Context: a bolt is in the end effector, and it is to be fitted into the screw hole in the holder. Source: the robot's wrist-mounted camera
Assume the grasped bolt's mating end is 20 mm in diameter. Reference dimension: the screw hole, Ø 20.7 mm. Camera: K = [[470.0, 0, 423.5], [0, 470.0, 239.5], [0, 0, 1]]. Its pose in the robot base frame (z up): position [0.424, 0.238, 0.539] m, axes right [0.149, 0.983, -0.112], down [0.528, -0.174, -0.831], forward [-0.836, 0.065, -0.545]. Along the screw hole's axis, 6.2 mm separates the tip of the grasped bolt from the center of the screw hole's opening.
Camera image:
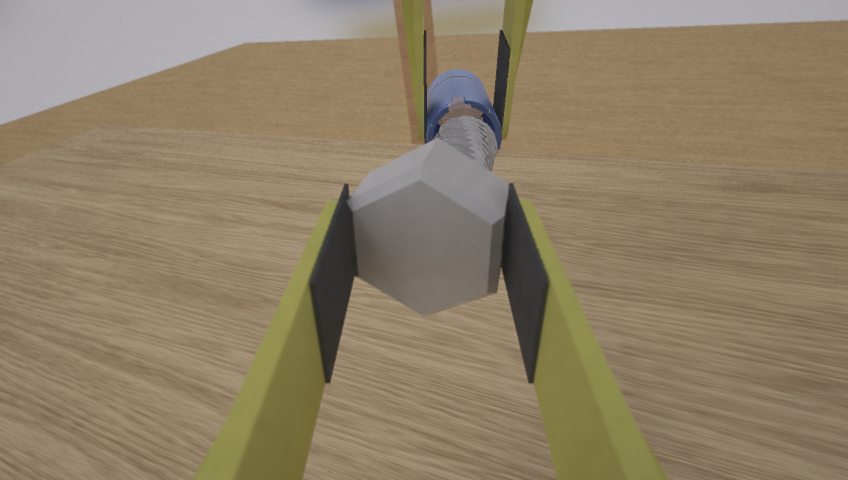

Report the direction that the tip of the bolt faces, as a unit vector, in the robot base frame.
[-0.93, 0.35, -0.07]
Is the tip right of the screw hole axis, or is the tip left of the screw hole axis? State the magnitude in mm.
0.0 mm
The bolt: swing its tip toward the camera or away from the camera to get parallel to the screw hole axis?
toward
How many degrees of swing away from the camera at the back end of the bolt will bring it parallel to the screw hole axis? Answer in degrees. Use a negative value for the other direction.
3
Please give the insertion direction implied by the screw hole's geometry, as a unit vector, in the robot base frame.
[-0.99, 0.15, -0.04]
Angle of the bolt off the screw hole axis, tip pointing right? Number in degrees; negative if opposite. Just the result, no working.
11
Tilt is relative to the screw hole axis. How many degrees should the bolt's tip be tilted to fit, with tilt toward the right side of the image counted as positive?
-11°
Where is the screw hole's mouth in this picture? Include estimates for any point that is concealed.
(464, 138)
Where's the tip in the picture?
(465, 145)
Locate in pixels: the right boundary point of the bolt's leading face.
(494, 140)
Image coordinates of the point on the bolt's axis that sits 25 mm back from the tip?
(453, 175)
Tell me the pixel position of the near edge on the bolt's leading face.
(460, 117)
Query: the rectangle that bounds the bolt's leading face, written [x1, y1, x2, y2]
[437, 117, 494, 172]
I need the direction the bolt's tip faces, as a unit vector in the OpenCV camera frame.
[0.21, -0.50, 0.84]
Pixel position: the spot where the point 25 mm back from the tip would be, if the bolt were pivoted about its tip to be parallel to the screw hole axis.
(472, 177)
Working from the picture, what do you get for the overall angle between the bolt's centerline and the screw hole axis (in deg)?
12
